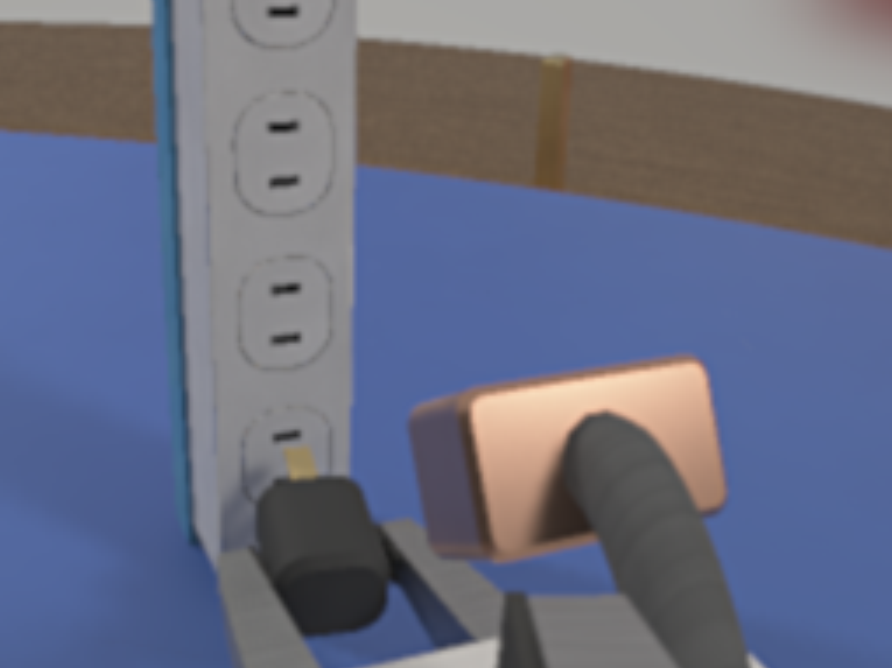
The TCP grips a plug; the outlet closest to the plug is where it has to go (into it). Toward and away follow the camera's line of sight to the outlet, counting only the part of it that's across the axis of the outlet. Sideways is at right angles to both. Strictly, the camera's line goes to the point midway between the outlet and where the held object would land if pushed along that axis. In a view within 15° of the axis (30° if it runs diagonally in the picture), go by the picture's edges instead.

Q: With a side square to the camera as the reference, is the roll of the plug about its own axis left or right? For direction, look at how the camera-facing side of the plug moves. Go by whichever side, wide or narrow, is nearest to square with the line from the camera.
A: Right

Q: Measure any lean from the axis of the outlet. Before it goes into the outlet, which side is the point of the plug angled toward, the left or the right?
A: It's angled toward the right.

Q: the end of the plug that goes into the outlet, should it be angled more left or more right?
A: left

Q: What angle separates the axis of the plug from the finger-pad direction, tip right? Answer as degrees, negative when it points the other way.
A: 8

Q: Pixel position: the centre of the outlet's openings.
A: [286, 458]

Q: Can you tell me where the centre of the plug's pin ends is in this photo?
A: [296, 469]

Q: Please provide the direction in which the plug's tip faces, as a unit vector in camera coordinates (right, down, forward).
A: [-0.17, -0.60, 0.78]

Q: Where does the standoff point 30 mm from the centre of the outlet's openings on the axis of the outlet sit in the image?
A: [324, 519]

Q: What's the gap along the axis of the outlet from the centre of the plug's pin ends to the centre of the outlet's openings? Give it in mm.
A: 8 mm

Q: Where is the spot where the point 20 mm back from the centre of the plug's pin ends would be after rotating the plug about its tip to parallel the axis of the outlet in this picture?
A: [322, 510]

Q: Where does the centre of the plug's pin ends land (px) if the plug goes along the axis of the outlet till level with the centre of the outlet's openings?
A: [286, 454]
